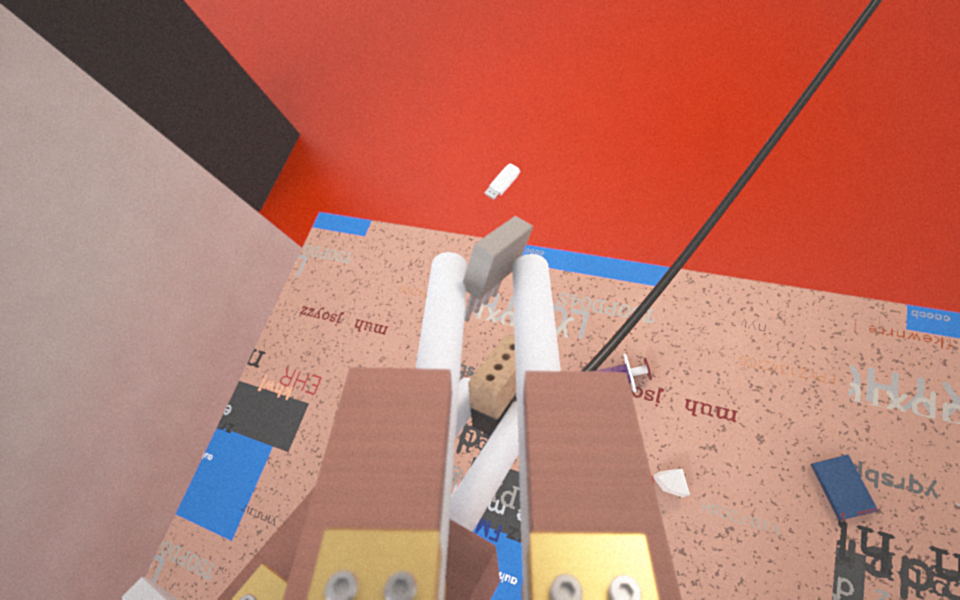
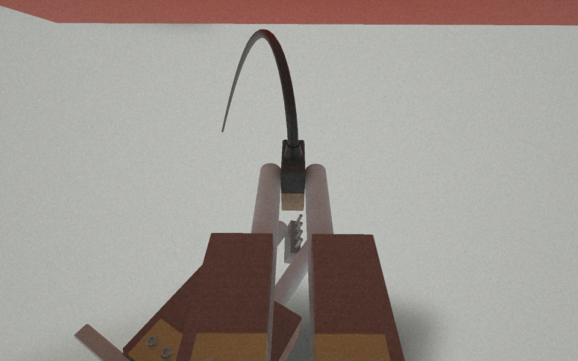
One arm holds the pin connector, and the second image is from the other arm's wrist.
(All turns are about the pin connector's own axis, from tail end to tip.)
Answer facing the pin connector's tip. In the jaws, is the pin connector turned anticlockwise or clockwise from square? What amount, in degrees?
31 degrees anticlockwise
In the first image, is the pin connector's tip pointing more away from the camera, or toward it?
Away
